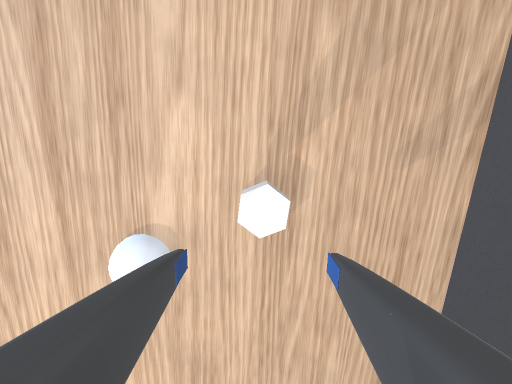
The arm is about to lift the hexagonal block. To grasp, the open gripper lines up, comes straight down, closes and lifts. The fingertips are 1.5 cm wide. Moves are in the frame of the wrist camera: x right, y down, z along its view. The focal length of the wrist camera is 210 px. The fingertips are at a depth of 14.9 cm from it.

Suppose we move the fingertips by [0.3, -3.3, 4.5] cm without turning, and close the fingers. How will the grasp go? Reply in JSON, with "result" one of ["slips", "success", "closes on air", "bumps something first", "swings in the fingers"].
{"result": "success"}
